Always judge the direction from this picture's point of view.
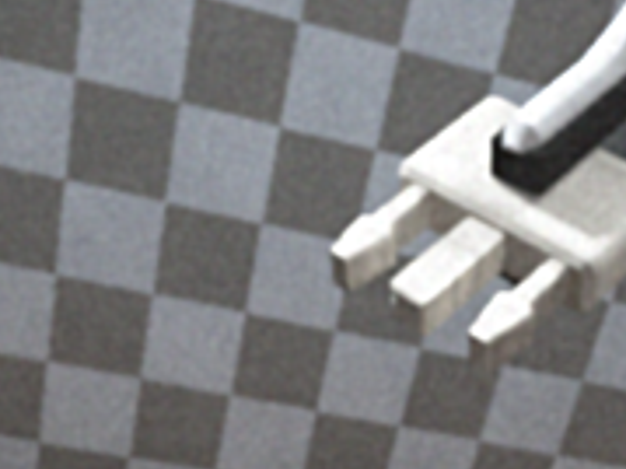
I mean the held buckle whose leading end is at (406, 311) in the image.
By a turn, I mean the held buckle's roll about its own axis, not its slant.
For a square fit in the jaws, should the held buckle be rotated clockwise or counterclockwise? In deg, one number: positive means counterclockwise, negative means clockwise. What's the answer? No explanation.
4.9
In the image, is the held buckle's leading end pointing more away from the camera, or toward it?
toward
